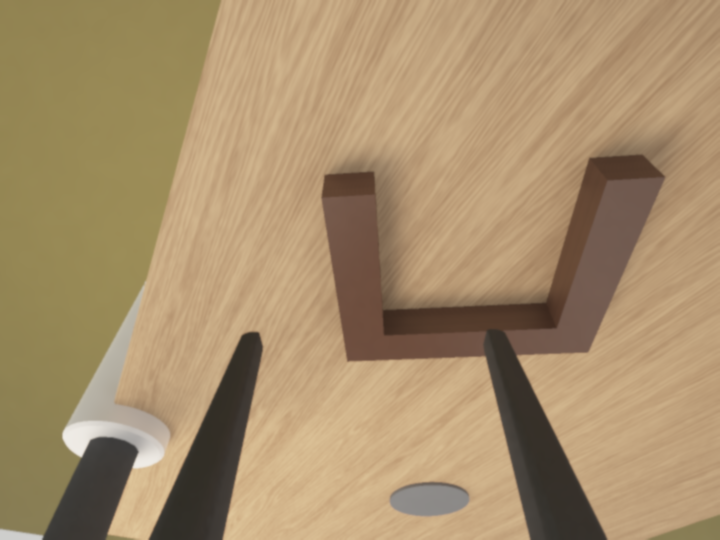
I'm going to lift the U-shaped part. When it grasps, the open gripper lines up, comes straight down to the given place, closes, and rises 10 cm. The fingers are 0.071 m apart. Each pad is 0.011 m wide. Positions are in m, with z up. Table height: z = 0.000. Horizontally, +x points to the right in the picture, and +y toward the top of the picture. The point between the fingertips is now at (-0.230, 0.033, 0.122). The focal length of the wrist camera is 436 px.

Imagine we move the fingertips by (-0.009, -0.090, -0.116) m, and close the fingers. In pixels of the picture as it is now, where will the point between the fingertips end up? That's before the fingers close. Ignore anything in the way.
(353, 288)

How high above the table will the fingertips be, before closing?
0.007 m

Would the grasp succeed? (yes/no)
yes

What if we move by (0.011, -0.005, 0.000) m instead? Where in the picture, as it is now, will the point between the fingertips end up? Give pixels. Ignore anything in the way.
(407, 348)

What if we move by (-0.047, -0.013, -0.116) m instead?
(282, 184)

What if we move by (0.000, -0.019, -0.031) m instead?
(370, 308)

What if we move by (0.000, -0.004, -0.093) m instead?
(370, 194)

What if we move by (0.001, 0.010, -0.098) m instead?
(372, 161)

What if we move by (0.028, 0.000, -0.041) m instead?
(443, 256)

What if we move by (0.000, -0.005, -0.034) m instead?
(371, 277)
